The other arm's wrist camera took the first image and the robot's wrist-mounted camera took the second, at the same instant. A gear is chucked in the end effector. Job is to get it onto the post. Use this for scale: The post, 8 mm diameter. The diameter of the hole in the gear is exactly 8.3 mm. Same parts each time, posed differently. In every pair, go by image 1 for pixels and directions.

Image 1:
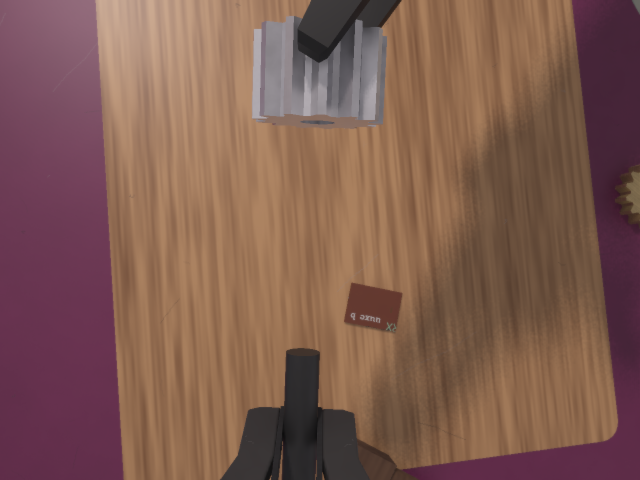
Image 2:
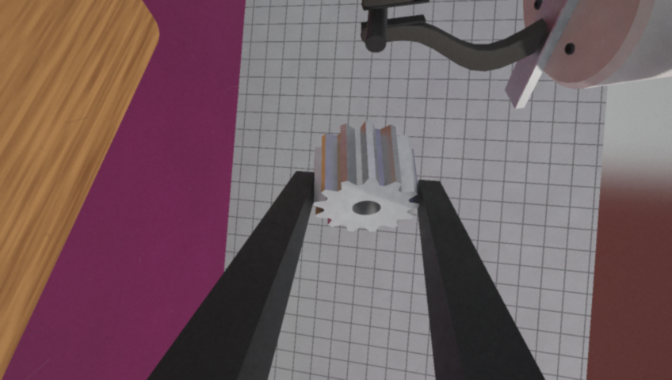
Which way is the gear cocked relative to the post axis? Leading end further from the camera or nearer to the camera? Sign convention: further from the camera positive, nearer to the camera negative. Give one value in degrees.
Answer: +6
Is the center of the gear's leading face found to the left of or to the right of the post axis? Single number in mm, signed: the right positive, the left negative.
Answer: +1.5
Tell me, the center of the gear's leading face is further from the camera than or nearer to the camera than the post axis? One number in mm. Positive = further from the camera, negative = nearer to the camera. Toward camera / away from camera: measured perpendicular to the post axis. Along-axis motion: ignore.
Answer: +1.3
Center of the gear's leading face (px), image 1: (317, 122)
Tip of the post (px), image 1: (302, 352)

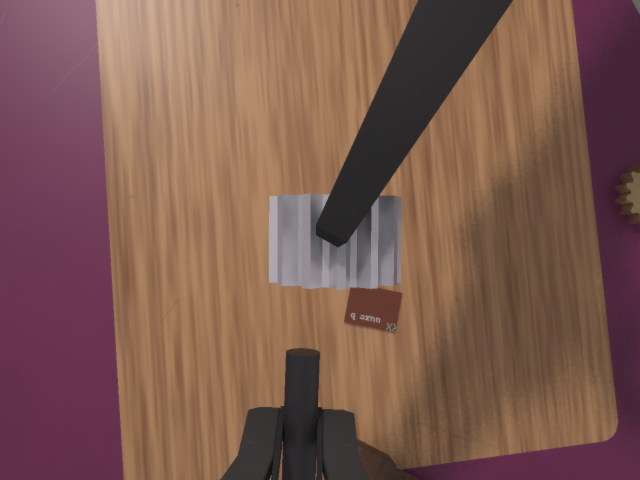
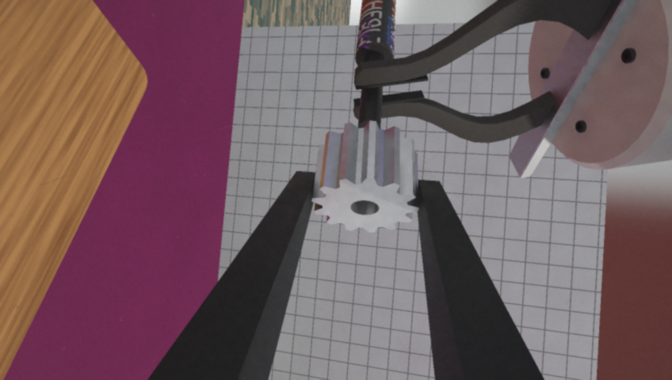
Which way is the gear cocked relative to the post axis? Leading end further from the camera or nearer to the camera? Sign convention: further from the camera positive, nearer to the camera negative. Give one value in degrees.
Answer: +1
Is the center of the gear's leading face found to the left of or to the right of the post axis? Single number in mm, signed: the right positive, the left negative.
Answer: +6.7
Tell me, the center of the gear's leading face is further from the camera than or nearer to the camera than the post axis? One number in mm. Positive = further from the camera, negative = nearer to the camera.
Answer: 0.0
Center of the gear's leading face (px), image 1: (334, 280)
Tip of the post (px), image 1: (302, 352)

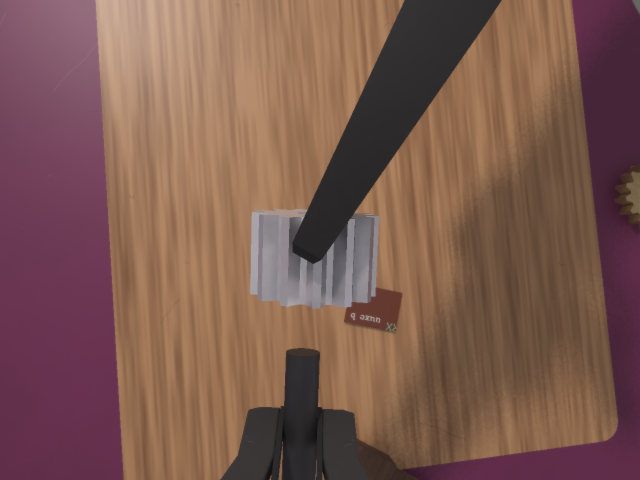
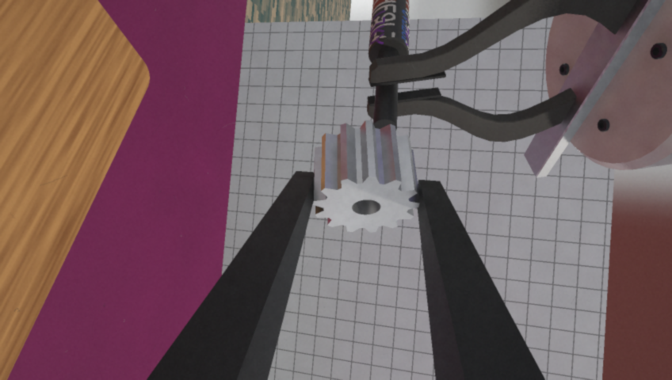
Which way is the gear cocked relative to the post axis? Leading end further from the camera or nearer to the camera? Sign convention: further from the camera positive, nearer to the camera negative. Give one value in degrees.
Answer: +6
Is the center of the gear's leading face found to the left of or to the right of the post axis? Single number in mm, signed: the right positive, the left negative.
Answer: +1.9
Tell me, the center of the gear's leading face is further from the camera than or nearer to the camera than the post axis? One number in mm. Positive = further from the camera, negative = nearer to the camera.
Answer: +6.3
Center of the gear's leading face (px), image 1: (312, 292)
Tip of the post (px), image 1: (302, 352)

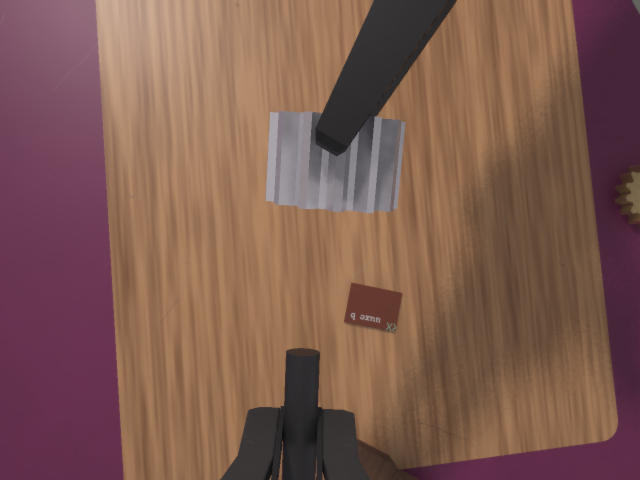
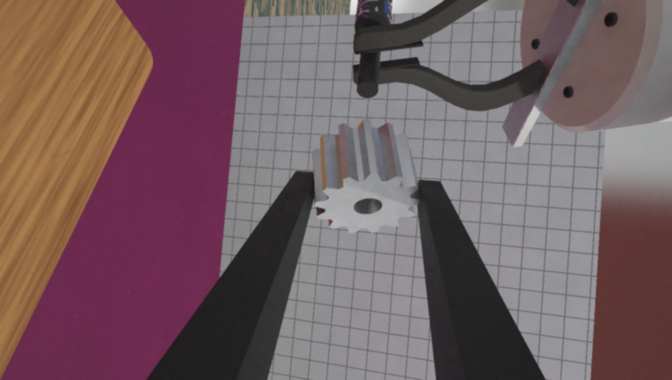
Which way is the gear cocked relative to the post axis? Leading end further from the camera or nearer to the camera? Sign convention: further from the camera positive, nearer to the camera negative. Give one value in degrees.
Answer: +9
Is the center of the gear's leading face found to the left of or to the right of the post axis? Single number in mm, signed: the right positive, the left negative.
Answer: +5.4
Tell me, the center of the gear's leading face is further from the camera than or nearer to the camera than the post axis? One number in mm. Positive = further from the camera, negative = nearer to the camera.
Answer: +0.1
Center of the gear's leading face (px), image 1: (331, 203)
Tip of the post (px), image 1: (302, 352)

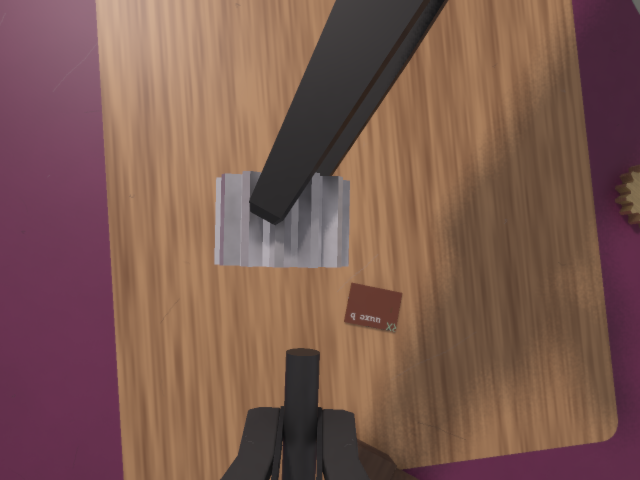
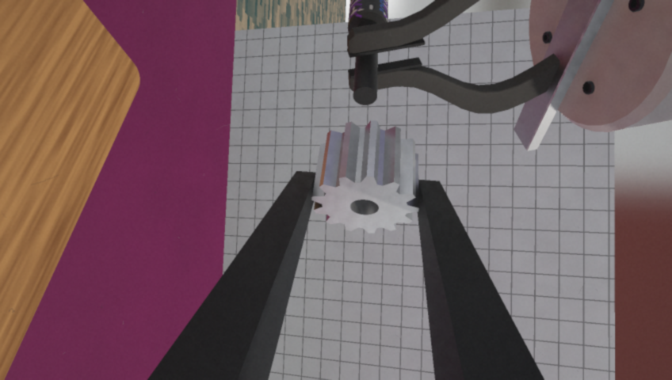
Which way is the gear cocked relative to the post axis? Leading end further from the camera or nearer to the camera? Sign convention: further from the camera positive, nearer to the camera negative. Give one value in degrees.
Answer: -2
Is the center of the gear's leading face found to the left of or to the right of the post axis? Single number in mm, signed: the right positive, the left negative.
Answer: -5.5
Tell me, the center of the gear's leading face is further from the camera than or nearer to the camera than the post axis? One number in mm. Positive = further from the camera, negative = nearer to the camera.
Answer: -1.4
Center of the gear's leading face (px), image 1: (282, 265)
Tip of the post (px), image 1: (302, 352)
